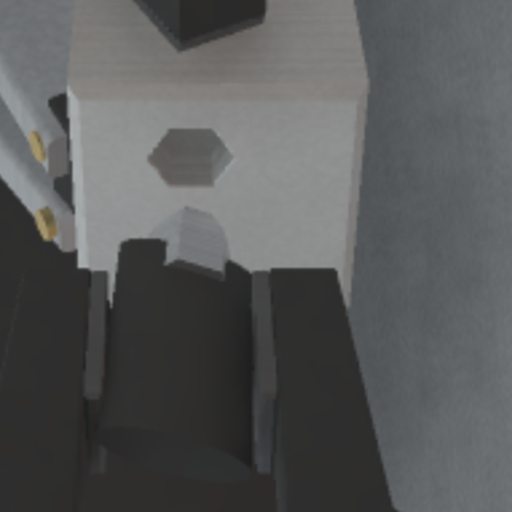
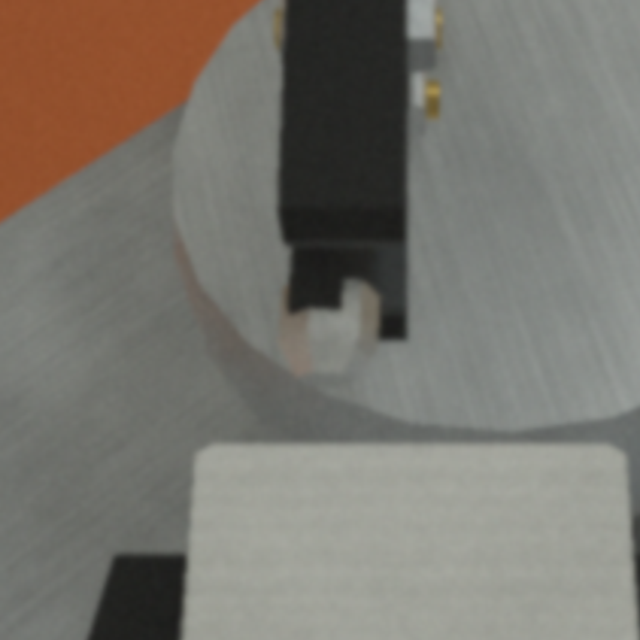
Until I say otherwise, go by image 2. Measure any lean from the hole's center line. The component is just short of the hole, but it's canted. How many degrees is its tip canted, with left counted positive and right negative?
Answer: +2°
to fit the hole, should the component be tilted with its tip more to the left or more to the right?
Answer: right
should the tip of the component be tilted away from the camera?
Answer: no
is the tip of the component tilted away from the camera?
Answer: yes
